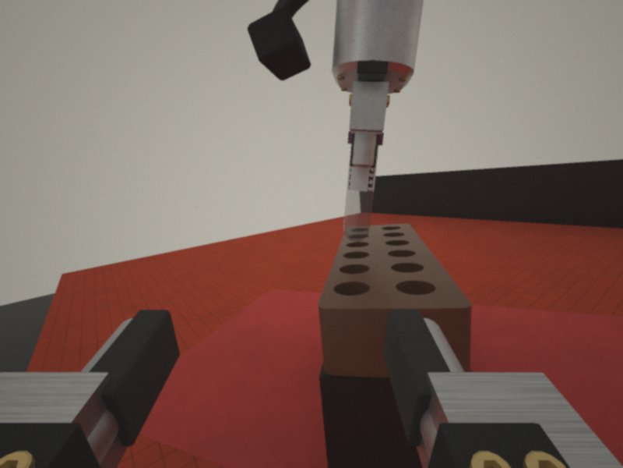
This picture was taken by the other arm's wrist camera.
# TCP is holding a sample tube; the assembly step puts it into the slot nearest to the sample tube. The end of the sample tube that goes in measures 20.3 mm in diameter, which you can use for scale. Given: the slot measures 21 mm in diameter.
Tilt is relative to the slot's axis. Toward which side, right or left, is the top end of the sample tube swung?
right
